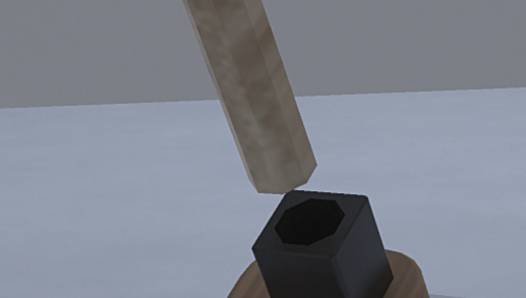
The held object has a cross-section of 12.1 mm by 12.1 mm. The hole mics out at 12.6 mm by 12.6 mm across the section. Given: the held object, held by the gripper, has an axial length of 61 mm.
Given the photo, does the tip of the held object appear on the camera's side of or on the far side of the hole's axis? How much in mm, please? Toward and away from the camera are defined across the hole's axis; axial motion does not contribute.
far side, 6 mm
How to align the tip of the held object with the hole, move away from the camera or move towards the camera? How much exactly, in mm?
towards, 6 mm
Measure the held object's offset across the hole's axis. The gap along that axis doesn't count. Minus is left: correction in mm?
2 mm
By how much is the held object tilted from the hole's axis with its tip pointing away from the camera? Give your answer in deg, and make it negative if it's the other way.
0
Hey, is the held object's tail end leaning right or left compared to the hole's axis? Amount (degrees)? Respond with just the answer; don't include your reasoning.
0°
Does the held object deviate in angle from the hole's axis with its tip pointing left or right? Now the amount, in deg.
0°
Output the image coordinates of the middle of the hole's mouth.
x=309, y=221
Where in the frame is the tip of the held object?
x=283, y=173
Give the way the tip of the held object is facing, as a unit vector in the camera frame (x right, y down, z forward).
[0.27, 0.76, 0.60]
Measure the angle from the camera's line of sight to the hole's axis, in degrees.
52°
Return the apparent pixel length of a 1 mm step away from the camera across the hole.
3.3
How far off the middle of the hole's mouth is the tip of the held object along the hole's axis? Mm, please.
8 mm
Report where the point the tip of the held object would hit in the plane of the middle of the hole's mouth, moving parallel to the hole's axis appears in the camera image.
x=294, y=205
